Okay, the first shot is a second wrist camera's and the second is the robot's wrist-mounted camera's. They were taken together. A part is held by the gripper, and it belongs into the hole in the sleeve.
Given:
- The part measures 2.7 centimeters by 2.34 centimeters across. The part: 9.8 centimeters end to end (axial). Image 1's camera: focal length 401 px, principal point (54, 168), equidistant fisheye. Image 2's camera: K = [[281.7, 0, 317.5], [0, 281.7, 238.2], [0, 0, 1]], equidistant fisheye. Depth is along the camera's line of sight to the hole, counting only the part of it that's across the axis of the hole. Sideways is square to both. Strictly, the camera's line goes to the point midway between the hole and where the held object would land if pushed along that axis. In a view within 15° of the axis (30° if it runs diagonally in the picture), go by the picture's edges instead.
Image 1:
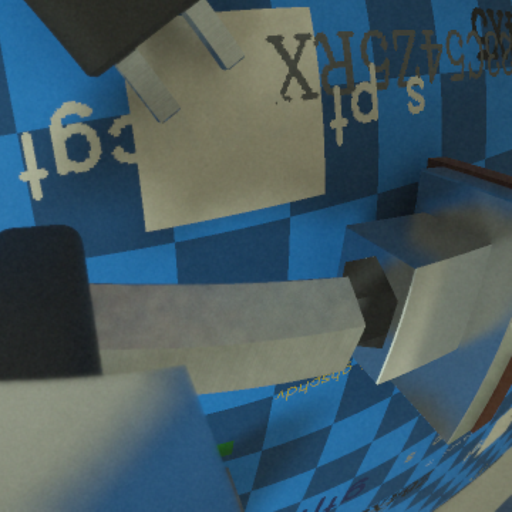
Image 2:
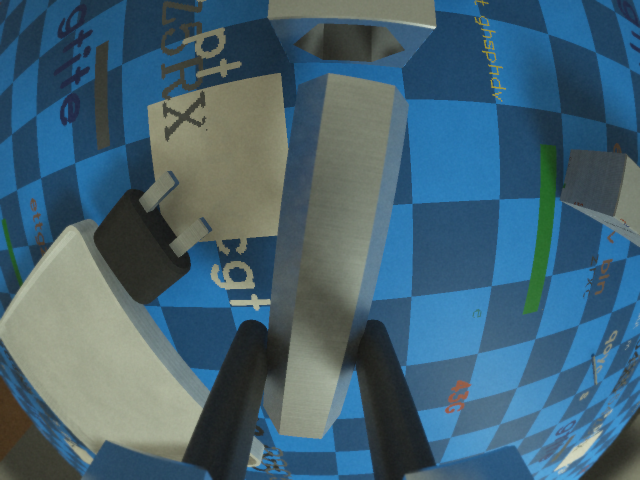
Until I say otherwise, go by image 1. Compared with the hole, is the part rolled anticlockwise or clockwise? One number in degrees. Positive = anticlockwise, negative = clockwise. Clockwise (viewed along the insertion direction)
-3

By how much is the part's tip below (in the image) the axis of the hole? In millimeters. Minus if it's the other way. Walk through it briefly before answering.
Tip at (330, 322), hole at (364, 303)
Gap along the axis ≈ 13.9 mm
Pushed straight in, it lands at (368, 312)
Its miss has a component of 10.1 px toward the bottom of the picture
Scale that way ≈ 3.56 px/mm
Offset = 10.1 / 3.56 = 2.8 mm
=> 2.8

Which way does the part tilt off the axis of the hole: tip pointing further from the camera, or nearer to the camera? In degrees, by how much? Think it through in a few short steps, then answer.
If it were straight, the part would be seen about 55° from end-on
It's seen about 49° from end-on
Its tail end leans 55 - 49 = 6° nearer to the camera, so its tip points further from the camera
=> 6° further

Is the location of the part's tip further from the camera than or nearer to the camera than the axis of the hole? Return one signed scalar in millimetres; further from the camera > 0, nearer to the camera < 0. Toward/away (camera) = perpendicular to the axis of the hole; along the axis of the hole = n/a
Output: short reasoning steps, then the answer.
Image 1: tip at (330, 322), hole at (364, 303)
Image 2: tip at (354, 93), hole at (349, 45)
Let g be the gap along the axis, d the offset away from image 1's camera, and s the offset downward in image 1
s ≈ 2.8 mm
In image 1 it looks 9.7 mm out along the axis: 0.77 g + 0.64 d - 0.01 s = 9.7
In image 2 it looks 1.4 mm across the axis (right is positive): 0.58 d + 0.81 s = 1.4
Solving: g = 13.9 mm, d = -1.5 mm
=> -1.5
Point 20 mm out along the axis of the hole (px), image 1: (307, 316)
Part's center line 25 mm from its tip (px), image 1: (251, 332)
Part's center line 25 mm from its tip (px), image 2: (339, 194)
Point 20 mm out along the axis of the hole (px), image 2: (348, 118)
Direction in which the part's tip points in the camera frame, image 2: [0.15, -0.96, -0.25]
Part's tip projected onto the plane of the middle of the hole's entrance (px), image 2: (355, 41)

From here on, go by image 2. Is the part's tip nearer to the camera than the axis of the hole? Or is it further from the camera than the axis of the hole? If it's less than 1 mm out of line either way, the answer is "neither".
Nearer

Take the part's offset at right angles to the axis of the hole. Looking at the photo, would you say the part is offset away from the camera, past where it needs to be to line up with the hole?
No
